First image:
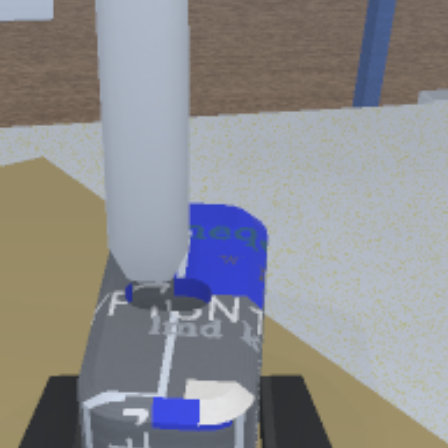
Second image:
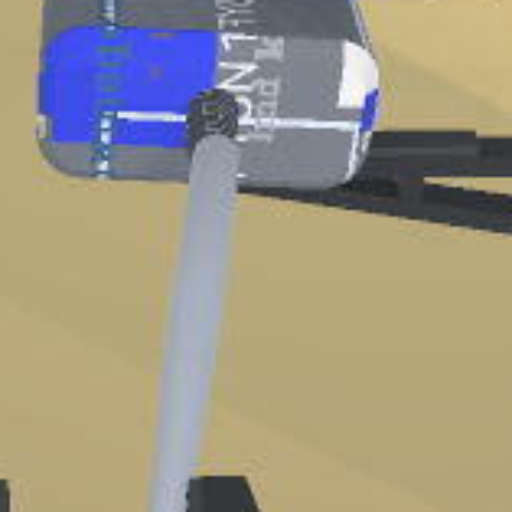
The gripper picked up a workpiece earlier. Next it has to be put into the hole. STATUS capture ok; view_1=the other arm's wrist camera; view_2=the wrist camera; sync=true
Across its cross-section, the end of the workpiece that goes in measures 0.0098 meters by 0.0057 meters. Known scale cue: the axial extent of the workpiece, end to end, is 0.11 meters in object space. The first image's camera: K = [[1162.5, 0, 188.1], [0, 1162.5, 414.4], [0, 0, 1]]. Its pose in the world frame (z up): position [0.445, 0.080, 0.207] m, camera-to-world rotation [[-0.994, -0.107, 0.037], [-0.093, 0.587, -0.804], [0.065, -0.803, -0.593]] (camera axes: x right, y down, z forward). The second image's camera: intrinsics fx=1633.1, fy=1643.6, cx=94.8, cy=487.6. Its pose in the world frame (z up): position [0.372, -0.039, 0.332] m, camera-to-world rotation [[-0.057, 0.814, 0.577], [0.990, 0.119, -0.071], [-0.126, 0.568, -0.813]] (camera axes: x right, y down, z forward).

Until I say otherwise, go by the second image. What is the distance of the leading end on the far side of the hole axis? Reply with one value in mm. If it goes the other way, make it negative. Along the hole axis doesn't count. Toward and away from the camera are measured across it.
2
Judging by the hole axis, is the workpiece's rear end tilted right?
no
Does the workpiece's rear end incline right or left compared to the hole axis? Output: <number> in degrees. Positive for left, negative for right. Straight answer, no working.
7
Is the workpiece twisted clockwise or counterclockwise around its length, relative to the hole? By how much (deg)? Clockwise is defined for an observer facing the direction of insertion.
2° clockwise
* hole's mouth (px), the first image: (168, 293)
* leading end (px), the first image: (149, 275)
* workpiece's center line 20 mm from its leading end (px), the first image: (145, 117)
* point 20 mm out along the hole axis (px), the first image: (164, 150)
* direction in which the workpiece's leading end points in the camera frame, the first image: [0.01, 0.80, 0.60]
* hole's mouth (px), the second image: (211, 128)
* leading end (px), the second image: (216, 155)
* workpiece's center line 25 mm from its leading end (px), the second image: (202, 257)
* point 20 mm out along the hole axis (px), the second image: (220, 205)
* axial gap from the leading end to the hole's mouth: 3 mm
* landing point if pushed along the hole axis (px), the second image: (214, 143)
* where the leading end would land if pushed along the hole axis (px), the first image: (150, 296)
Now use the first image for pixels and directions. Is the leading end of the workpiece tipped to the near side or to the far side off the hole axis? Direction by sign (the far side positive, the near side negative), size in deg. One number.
-7
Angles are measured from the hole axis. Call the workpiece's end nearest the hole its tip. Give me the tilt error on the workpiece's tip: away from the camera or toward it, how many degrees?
Toward the camera, 7°
